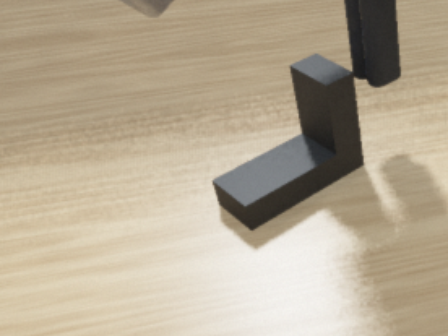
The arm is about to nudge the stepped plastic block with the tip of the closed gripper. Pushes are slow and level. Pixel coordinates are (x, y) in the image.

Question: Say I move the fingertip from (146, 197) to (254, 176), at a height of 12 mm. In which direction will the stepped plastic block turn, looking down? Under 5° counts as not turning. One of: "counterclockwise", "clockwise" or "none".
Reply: counterclockwise
